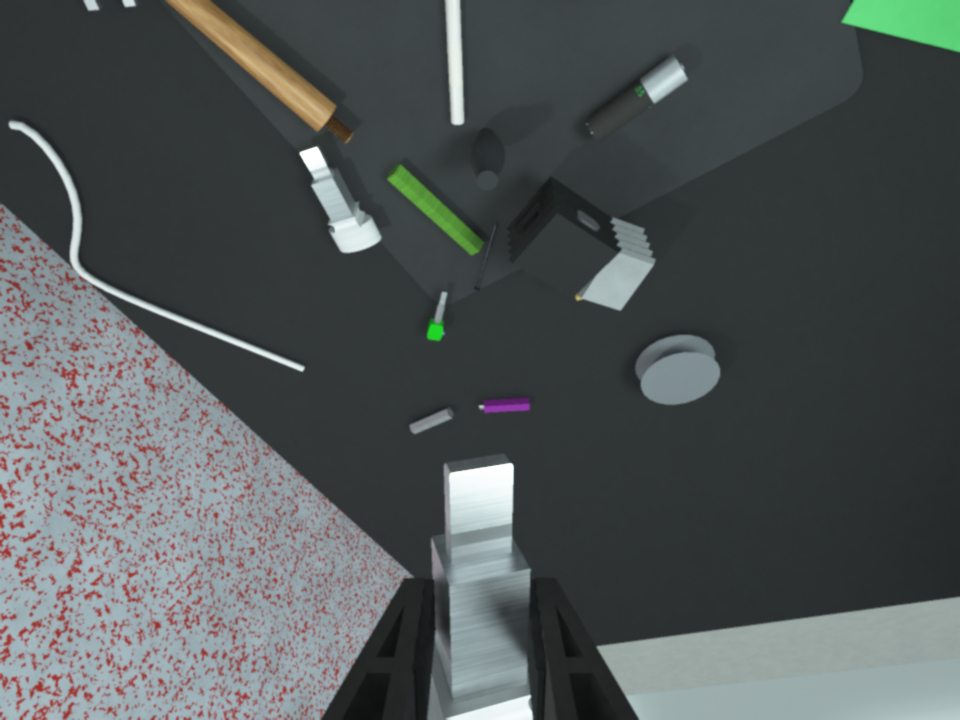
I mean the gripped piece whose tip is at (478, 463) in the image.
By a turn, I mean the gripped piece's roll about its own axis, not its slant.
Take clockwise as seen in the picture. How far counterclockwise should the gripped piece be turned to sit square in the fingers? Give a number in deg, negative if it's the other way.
-17.1
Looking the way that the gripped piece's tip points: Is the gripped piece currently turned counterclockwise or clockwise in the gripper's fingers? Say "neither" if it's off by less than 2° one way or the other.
Clockwise
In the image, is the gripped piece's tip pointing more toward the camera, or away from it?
Toward
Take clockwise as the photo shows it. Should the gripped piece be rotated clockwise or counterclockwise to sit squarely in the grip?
Clockwise
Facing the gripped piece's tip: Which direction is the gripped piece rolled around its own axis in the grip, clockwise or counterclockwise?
Counterclockwise
